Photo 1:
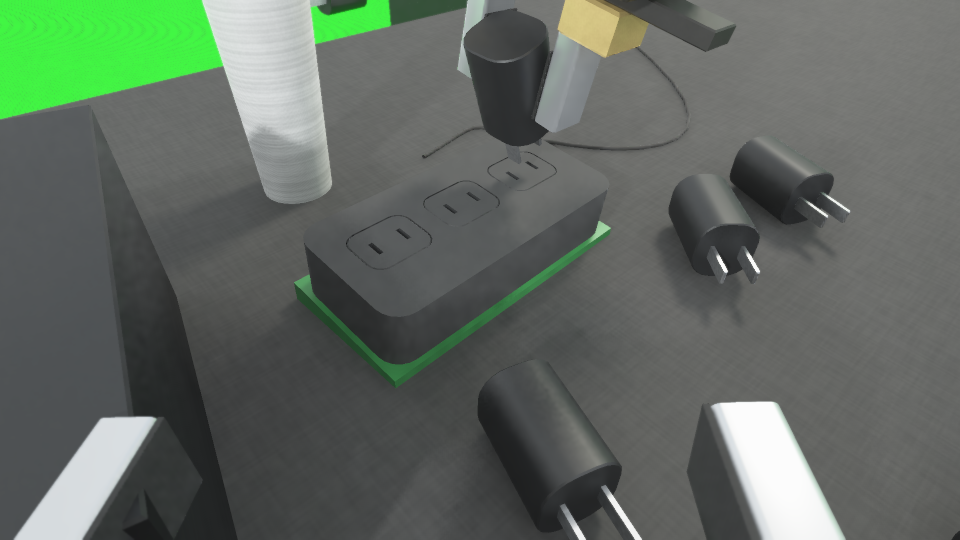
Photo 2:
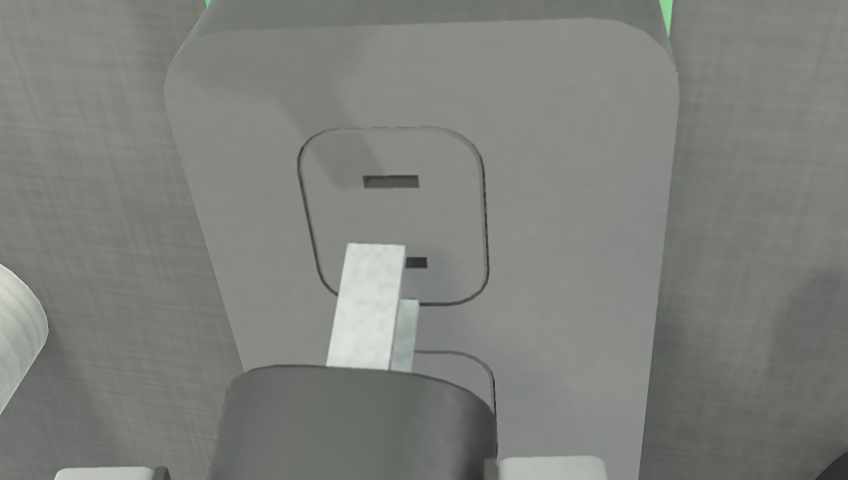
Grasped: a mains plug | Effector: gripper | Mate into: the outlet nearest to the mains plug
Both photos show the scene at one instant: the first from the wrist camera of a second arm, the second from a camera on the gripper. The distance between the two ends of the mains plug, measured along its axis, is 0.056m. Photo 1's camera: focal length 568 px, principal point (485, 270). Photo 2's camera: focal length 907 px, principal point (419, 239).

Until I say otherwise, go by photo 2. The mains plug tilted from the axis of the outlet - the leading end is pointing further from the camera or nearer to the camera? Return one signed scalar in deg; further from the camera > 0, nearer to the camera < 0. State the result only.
-20
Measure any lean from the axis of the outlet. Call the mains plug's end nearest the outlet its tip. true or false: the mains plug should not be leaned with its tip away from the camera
false
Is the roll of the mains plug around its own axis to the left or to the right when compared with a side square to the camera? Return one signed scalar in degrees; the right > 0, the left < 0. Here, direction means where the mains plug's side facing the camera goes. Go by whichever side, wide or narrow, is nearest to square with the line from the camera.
-12
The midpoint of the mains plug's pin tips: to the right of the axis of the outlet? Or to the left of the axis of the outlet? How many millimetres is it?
left, 0.1 mm
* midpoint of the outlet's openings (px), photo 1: (522, 170)
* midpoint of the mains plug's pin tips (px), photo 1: (525, 151)
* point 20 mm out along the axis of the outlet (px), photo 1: (528, 129)
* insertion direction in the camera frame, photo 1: [-0.09, 0.71, 0.69]
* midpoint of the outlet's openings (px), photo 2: (396, 223)
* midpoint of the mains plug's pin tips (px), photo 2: (385, 273)
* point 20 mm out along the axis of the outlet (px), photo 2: (374, 339)
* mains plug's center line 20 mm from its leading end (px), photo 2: (361, 441)
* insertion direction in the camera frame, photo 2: [0.10, -0.63, 0.77]
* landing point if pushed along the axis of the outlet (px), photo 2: (395, 223)
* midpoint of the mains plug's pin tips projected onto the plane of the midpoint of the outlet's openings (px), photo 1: (522, 170)
